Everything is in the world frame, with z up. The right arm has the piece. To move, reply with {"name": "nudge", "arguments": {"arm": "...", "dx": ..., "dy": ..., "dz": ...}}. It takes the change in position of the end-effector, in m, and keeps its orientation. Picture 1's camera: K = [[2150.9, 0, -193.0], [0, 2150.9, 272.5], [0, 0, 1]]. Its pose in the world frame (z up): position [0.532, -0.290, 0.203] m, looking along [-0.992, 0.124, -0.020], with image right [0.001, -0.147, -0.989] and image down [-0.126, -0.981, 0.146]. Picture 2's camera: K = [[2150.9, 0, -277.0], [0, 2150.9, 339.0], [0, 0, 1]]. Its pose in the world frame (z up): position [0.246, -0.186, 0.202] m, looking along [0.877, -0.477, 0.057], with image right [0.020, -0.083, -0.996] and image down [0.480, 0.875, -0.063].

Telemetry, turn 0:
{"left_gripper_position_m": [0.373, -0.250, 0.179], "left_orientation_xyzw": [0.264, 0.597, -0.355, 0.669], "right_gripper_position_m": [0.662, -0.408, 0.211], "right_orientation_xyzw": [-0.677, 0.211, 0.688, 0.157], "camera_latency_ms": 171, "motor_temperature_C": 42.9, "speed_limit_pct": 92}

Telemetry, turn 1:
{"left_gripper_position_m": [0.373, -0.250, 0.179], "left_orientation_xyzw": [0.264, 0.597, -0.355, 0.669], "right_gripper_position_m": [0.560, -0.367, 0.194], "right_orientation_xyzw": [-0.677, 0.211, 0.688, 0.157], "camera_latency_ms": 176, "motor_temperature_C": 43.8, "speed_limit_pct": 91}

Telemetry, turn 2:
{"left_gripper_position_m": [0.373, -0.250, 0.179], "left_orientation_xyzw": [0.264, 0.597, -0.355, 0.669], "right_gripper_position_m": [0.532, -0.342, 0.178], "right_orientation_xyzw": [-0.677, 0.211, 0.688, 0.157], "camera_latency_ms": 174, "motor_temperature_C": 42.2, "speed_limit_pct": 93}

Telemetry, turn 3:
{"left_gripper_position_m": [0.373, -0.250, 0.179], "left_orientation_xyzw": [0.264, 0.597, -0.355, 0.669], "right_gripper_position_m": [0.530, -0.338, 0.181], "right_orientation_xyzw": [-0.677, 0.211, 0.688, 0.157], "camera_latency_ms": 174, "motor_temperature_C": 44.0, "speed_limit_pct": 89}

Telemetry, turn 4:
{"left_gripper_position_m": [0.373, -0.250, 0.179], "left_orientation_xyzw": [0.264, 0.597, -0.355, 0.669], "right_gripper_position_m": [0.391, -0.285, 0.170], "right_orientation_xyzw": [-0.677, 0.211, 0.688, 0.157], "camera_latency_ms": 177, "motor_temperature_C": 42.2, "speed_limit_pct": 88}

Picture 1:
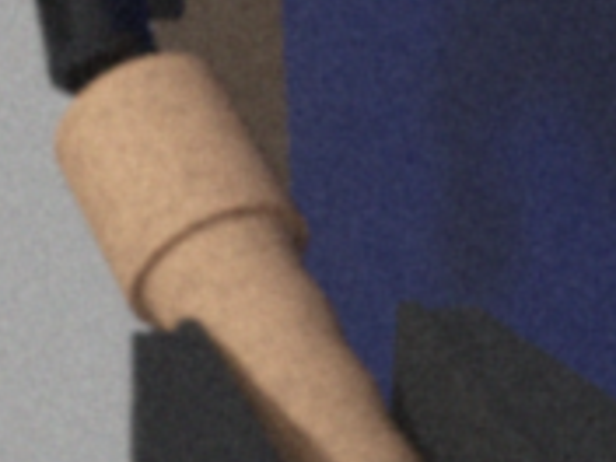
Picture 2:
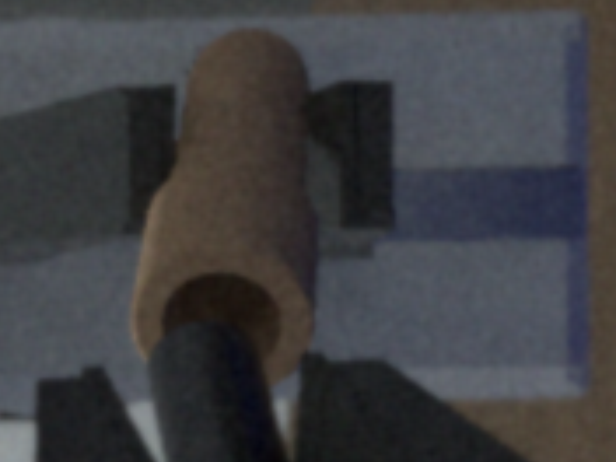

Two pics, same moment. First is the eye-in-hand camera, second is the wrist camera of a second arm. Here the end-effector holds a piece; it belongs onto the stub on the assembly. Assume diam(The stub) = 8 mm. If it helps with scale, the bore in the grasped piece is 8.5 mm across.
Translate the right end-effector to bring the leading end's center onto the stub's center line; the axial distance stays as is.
{"name": "nudge", "arguments": {"arm": "right", "dx": 0.001, "dy": 0.000, "dz": 0.002}}
